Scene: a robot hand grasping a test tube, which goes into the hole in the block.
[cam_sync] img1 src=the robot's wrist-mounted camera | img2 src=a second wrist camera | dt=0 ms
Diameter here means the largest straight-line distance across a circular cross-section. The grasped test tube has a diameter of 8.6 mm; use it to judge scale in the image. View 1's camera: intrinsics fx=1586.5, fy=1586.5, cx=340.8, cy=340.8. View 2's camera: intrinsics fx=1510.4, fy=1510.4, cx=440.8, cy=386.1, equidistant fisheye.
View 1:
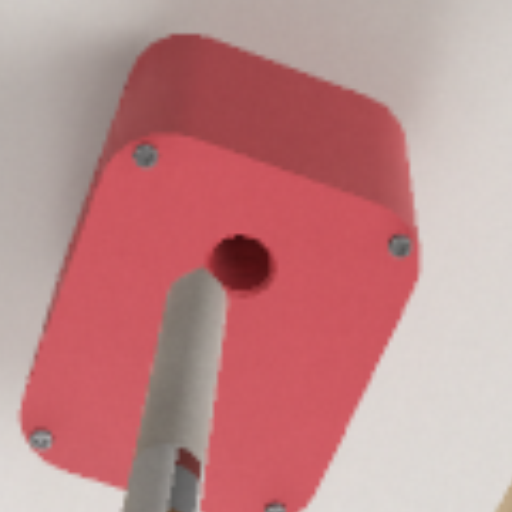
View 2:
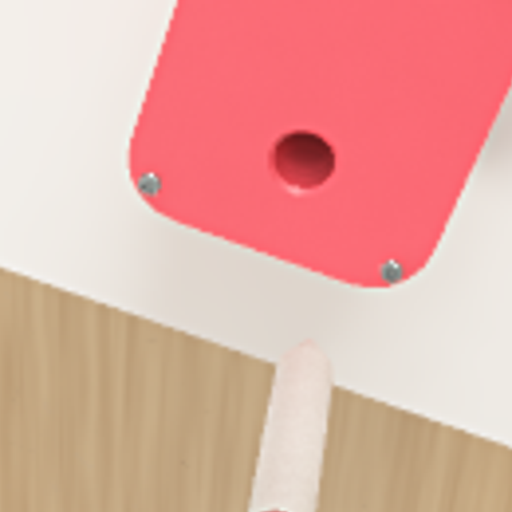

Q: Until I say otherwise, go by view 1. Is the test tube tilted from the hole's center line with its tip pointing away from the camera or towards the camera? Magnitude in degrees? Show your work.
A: If it were straight, the test tube would be seen about 28° from end-on
It's seen about 30° from end-on
Its tail end leans 30 - 28 = 2° away from the camera, so its tip points towards the camera
So: 2° towards

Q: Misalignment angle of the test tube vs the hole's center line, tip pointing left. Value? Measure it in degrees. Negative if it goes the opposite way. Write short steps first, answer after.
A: Tip at [201, 273]
50 mm back along its center line: [165, 484]
If it were straight, that would be at [176, 476]
The difference has a component of 9.6 px left
At about 8.65 px/mm, that's 9.6 / 8.65 = 1.1 mm
Its tail end leans asin(1.1 / 50) = 1° that way, so its tip points right
So: -1

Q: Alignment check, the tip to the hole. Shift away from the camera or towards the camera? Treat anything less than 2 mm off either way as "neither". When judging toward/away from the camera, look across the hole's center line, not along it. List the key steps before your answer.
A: View 1: tip at [201, 273], hole at [240, 265]
View 2: tip at [309, 345], hole at [303, 162]
Let g be the gap along the axis, d the offset away from view 1's camera, and s the offset to the right in view 1
s ≈ -5.8 mm
In view 1 it looks 1.6 mm out along the axis: 0.47 g + 0.88 d + 0.02 s = 1.6
In view 2 it looks 26.5 mm out along the axis: 0.43 g - 0.89 d + 0.14 s = 26.5
Solving: g = 32.1 mm, d = -15.2 mm
So: Away
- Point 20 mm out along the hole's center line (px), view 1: [235, 325]
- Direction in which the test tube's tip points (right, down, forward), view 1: [0.01, -0.53, 0.85]
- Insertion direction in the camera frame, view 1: [-0.02, -0.51, 0.86]
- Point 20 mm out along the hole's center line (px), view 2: [288, 217]
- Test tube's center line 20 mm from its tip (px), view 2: [297, 416]
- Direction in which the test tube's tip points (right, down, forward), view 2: [0.01, -0.53, 0.85]
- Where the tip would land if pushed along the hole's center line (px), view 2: [329, 246]
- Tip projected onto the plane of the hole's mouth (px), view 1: [213, 179]

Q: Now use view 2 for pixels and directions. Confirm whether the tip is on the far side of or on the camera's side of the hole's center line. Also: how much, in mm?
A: 14.2 mm to the far side

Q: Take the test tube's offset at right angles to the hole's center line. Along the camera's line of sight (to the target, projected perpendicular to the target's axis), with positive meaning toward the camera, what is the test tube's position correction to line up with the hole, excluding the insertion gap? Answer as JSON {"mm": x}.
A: {"mm": 14.2}
